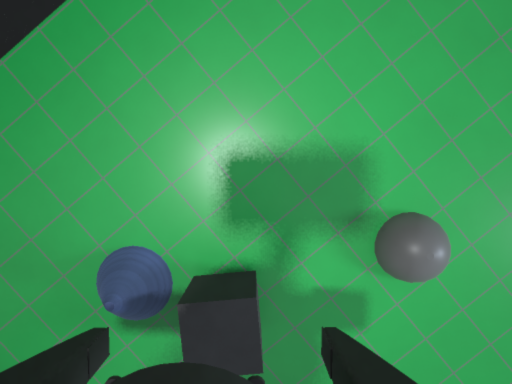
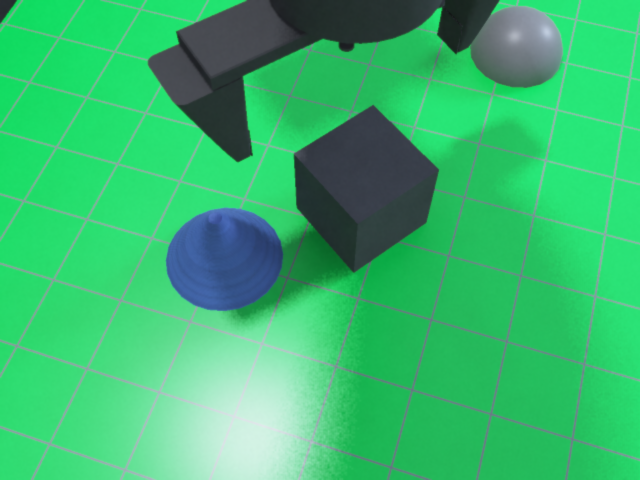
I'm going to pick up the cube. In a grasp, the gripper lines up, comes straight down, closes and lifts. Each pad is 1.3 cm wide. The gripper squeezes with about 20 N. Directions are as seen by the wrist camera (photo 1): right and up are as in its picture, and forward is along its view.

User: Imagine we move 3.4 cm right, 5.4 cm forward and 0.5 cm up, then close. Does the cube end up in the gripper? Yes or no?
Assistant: No
